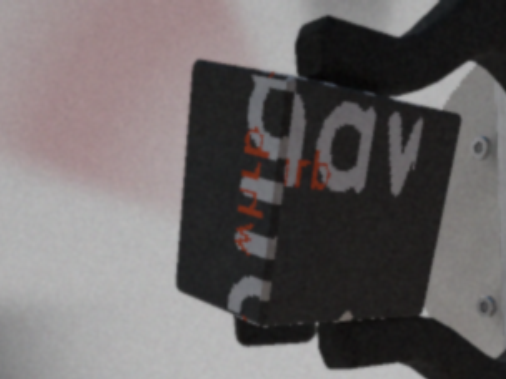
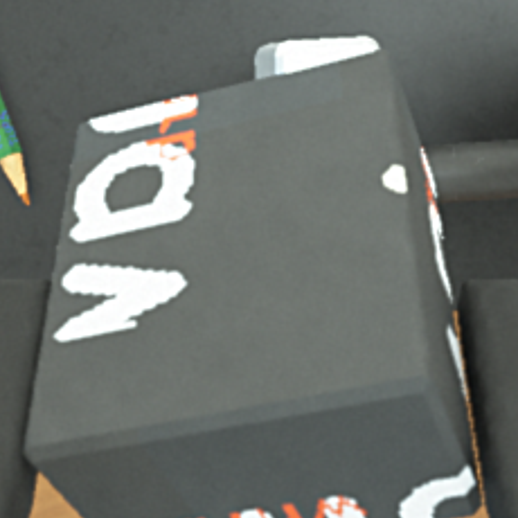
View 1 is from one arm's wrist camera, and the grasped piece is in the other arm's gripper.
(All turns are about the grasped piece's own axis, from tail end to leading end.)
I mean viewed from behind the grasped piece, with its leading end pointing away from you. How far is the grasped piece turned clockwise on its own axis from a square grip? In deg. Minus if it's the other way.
-18

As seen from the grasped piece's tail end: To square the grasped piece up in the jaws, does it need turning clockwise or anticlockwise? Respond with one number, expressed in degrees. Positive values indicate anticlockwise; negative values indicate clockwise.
-18

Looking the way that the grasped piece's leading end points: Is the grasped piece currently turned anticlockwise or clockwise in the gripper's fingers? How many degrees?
Anticlockwise, 18°

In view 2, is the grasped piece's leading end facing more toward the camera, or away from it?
Away

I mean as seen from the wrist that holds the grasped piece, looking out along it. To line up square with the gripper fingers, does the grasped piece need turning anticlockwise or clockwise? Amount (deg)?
Clockwise, 18°
